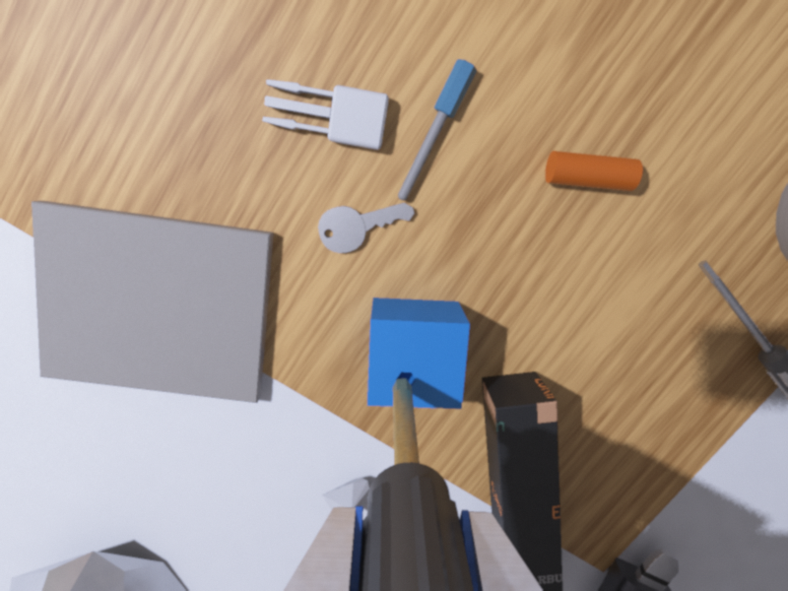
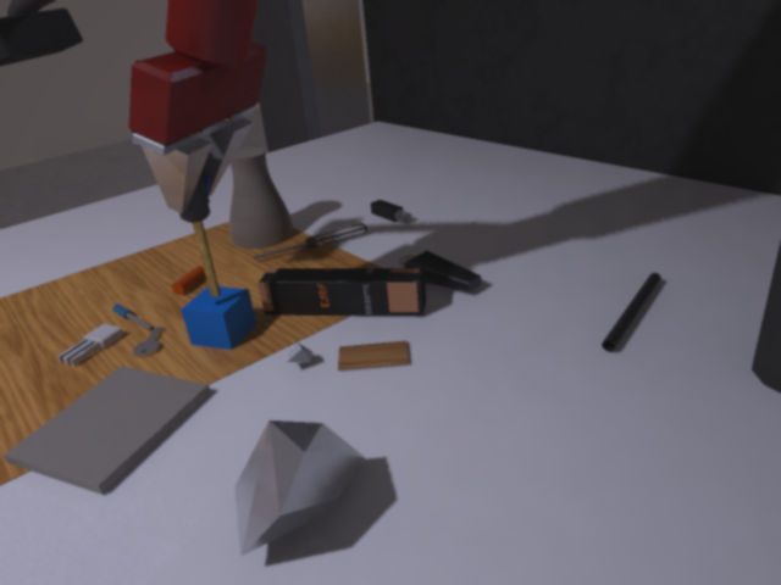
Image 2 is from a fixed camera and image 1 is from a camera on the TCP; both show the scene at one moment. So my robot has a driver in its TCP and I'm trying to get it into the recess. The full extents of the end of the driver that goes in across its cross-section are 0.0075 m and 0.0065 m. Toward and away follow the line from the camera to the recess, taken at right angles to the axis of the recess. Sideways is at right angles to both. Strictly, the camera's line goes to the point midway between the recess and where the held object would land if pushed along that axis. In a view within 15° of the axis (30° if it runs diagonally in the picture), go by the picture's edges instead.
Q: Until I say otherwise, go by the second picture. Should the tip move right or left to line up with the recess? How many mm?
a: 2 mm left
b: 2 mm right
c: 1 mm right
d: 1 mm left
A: b

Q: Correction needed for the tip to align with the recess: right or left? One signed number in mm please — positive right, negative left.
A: 2

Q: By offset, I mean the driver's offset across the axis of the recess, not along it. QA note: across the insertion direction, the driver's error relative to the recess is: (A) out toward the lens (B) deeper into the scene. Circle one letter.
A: A

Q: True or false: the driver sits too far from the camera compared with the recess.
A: False

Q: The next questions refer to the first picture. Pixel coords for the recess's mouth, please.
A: (405, 380)

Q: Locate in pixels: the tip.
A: (402, 385)

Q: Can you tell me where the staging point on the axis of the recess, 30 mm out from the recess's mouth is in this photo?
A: (408, 416)

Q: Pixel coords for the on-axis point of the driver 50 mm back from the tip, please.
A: (406, 459)

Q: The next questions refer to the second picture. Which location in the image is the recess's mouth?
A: (220, 302)

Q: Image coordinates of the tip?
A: (216, 295)

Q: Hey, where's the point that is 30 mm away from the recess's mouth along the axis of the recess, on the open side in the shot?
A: (211, 268)

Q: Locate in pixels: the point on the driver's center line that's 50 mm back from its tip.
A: (201, 236)

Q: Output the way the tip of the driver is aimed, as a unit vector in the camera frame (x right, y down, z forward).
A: [0.08, 0.87, 0.49]

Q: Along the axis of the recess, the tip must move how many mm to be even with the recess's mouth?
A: 7 mm

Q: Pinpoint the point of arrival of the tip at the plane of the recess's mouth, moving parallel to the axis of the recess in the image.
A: (218, 303)

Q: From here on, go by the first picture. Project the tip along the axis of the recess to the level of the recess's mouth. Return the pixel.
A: (401, 378)
